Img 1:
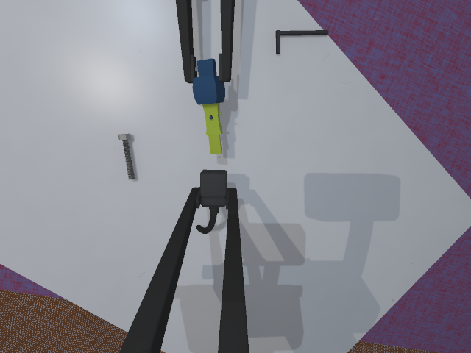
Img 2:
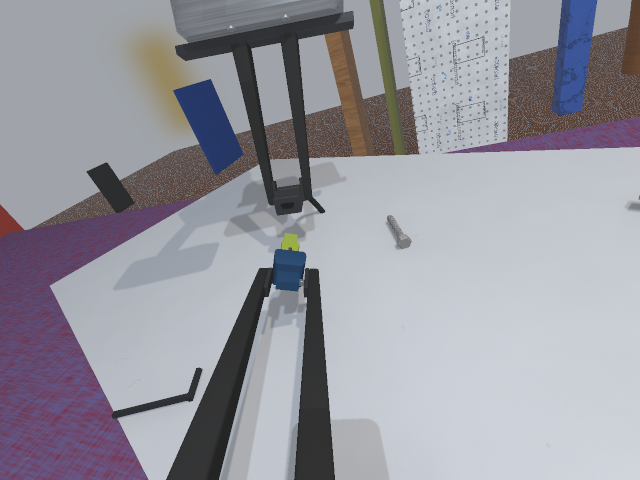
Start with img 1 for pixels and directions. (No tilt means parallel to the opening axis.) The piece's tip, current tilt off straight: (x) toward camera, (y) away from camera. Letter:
y

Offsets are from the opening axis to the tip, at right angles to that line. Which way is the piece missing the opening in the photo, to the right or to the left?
It's missing it to the right.

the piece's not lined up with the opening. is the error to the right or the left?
to the right

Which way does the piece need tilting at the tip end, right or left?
Left

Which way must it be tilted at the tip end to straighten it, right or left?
left

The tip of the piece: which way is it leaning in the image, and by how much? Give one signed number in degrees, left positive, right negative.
-6°

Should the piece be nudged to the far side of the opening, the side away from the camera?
No
